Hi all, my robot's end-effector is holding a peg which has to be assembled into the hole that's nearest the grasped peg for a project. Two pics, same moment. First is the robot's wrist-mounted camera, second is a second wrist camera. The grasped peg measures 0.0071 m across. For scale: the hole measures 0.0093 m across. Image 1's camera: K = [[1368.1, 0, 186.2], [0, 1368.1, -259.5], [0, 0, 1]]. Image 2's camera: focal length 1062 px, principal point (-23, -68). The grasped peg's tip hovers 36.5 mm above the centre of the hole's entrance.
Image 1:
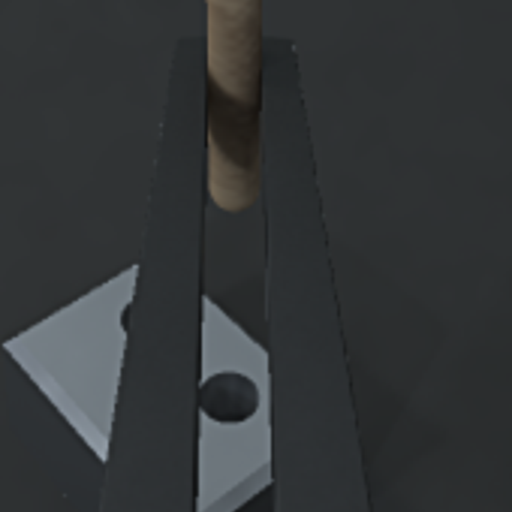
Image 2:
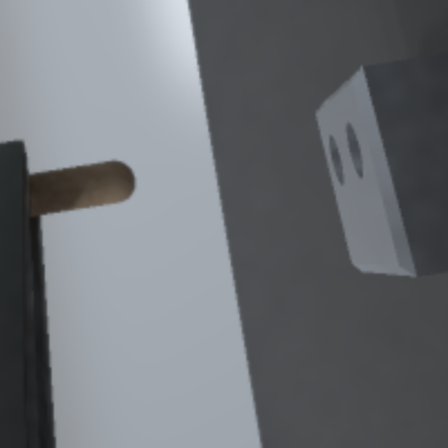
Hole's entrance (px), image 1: (229, 397)
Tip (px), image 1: (234, 204)
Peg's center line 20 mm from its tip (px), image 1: (234, 87)
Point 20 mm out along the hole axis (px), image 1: (228, 296)
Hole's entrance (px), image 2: (354, 150)
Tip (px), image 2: (135, 178)
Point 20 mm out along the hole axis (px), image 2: (233, 169)
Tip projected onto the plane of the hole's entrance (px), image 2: (353, 143)
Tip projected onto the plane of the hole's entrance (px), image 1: (235, 394)

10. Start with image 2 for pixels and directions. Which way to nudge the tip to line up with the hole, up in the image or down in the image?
Down

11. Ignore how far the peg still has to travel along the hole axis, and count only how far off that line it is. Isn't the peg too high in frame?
Yes

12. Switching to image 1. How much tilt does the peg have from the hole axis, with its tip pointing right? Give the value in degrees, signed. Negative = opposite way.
0
